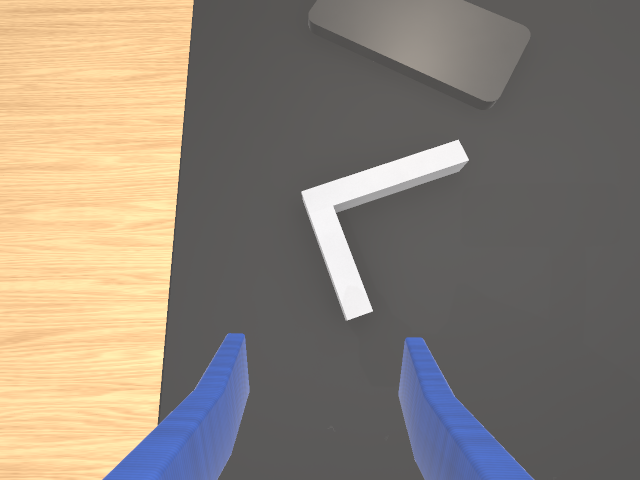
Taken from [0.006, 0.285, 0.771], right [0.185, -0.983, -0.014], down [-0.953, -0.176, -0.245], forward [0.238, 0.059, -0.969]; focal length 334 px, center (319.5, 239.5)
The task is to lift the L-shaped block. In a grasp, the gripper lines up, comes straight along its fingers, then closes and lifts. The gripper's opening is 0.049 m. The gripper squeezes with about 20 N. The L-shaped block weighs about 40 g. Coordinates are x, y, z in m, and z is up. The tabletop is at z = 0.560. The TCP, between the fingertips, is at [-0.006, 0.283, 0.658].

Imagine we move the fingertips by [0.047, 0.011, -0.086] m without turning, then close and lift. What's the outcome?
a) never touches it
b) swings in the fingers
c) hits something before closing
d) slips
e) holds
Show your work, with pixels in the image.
Open fingertips: [280, 262] and [361, 264]
Their height above the table: 0.012 m
Way in: a finger hits the L-shaped block at [366, 292].
Answer: c

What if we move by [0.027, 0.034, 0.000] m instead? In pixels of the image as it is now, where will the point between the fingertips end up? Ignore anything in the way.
[241, 265]

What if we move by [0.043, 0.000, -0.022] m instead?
[343, 251]

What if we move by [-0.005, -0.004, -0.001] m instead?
[334, 384]

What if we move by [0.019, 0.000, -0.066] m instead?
[331, 312]

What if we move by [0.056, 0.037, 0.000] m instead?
[252, 185]

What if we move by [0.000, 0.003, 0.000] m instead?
[315, 364]

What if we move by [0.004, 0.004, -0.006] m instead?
[314, 349]

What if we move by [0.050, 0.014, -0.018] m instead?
[313, 227]
